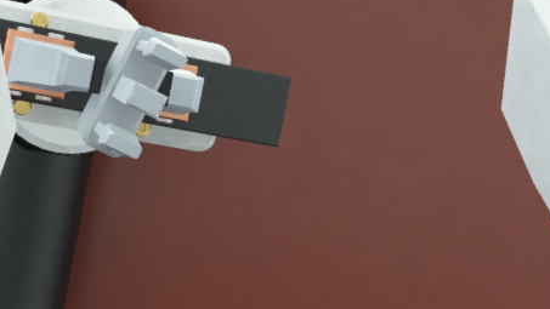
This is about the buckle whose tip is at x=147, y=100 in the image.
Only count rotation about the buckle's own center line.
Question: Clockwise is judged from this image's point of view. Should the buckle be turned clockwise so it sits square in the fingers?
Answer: no
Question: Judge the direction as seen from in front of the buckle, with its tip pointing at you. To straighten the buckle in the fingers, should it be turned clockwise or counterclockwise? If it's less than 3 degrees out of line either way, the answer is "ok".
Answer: counterclockwise
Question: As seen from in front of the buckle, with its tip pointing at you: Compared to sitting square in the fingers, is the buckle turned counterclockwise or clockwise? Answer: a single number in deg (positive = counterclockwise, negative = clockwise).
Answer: -16
